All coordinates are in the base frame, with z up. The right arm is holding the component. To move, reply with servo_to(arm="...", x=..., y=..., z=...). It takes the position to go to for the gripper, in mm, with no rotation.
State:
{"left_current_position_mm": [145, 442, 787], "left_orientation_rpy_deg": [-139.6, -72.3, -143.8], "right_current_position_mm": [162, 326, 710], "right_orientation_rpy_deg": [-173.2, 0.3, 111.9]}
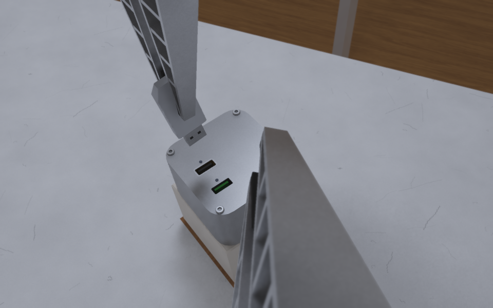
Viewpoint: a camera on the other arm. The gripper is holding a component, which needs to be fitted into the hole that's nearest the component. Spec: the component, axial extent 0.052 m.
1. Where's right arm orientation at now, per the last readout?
[-173.2, 0.3, 111.9]

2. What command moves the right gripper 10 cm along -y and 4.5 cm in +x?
servo_to(arm="right", x=207, y=226, z=710)
